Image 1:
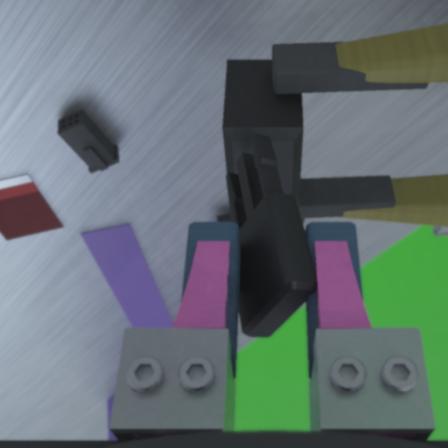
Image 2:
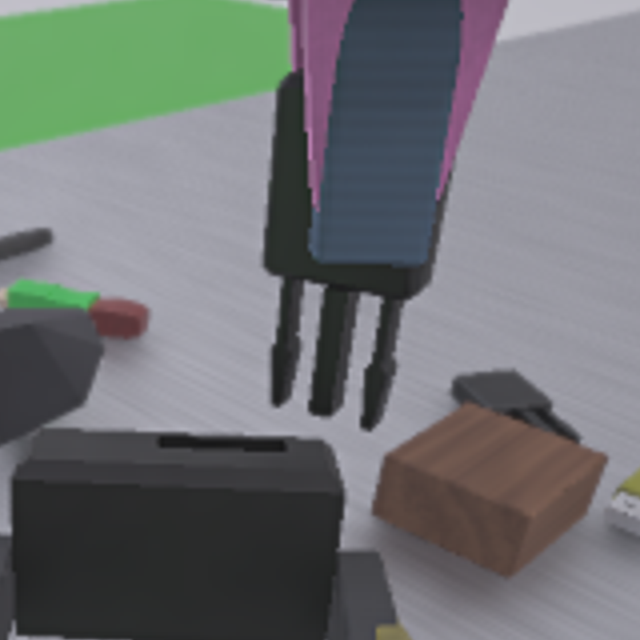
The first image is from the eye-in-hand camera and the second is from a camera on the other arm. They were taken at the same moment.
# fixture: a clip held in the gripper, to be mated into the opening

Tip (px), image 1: [247, 157]
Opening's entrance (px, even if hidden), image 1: [253, 180]
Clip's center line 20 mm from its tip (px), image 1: [261, 227]
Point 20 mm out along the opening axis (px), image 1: [251, 246]
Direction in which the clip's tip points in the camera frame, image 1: [-0.18, -0.79, 0.58]
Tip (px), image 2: [324, 412]
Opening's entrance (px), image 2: [221, 443]
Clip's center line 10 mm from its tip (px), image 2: [334, 342]
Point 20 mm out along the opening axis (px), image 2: [232, 295]
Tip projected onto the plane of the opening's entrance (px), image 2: [320, 445]
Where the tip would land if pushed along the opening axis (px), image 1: [247, 142]
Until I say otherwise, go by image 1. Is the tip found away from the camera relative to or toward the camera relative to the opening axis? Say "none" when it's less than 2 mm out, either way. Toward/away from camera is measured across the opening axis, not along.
Toward
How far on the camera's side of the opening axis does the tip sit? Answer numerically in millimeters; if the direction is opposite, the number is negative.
14.0
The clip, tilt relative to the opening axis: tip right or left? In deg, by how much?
10° left
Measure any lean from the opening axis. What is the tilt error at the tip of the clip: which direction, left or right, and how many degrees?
Left, 10°
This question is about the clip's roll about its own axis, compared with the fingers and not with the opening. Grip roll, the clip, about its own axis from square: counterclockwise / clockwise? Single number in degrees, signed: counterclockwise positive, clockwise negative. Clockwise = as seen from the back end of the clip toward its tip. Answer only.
-28
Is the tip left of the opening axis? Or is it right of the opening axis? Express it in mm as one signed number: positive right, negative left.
-1.7
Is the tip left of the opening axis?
Yes
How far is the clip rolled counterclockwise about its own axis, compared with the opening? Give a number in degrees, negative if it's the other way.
-28
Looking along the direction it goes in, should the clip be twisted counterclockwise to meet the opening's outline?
Yes.
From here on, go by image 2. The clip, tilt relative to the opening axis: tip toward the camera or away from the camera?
Away
